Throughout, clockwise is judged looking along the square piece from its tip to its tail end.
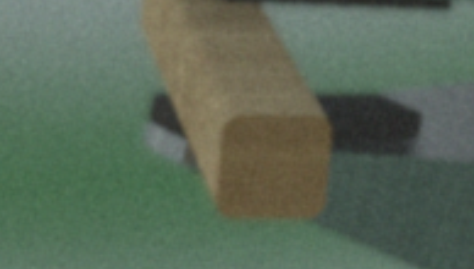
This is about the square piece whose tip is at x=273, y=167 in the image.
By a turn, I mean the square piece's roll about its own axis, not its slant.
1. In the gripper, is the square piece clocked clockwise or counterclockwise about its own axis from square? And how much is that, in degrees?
Counterclockwise, 10.8 degrees
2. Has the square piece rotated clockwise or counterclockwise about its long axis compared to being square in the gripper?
Counterclockwise
